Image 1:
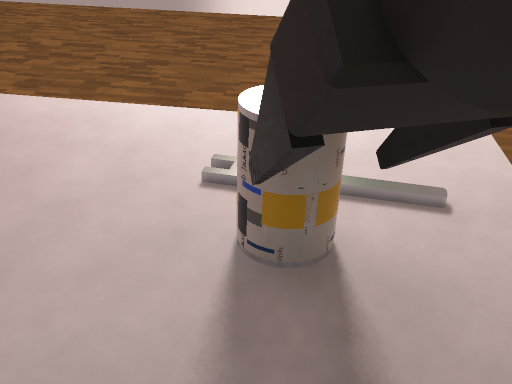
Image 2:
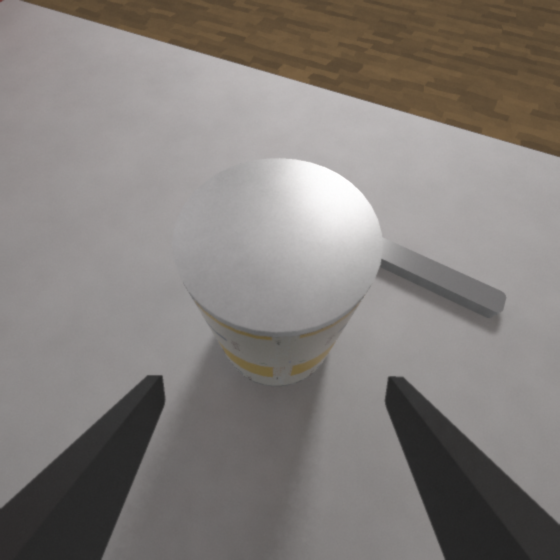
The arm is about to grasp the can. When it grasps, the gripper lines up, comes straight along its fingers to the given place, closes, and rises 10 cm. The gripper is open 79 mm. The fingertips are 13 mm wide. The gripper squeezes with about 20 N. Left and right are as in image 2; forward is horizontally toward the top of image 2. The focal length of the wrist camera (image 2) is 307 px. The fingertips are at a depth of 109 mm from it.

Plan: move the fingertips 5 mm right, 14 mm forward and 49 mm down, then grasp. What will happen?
A finger catches its edge, and pushes it aside.
